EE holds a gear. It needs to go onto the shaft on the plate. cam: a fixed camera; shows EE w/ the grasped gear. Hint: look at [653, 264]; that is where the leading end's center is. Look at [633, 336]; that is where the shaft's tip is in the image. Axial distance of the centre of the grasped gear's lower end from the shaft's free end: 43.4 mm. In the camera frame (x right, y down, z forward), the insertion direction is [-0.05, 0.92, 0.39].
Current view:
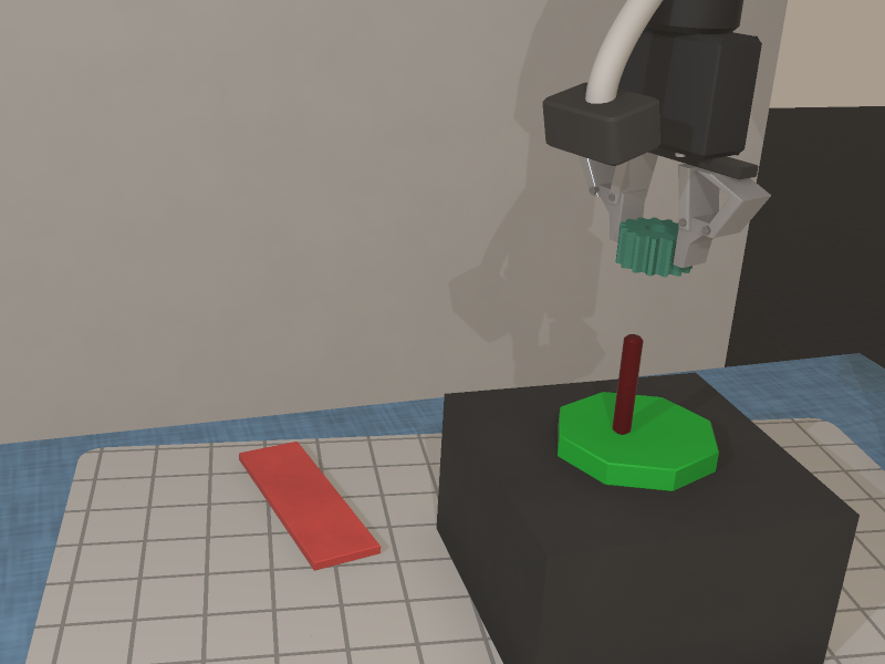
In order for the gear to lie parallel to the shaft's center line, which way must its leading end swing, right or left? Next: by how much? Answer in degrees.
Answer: 0°
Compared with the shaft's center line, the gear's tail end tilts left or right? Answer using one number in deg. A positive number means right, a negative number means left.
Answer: 0
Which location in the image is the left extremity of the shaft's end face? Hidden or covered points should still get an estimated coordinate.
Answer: [627, 335]
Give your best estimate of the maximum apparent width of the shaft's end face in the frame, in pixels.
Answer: 13 px
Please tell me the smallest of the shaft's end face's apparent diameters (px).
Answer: 5 px
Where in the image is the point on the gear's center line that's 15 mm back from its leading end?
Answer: [657, 237]
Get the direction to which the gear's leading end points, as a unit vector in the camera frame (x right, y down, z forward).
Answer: [-0.05, 0.92, 0.39]
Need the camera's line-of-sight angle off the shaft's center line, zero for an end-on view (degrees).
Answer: 68°
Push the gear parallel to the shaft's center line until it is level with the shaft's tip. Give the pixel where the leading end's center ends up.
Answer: [643, 337]
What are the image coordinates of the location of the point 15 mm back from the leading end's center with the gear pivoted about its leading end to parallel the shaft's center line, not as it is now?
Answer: [657, 237]
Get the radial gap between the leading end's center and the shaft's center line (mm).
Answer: 5.1 mm
